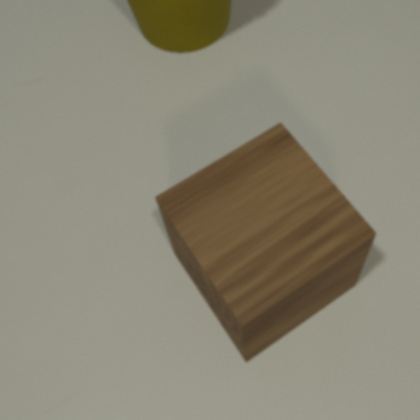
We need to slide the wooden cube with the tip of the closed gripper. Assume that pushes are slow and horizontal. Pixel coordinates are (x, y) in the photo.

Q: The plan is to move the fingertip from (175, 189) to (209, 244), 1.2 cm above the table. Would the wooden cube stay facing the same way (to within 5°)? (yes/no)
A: no
